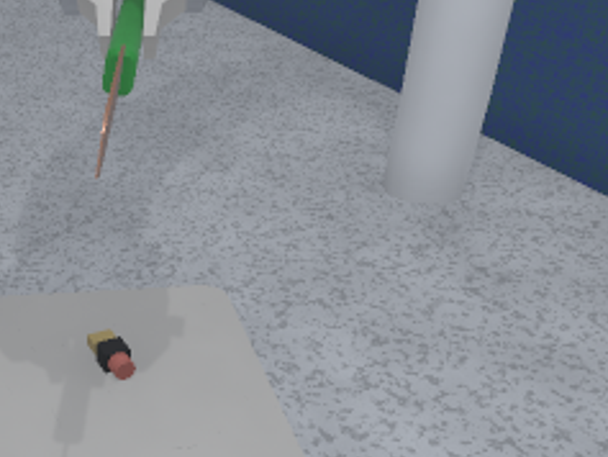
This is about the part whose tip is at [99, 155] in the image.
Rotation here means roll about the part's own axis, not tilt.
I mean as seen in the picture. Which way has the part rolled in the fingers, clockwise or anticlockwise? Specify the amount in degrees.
7 degrees clockwise
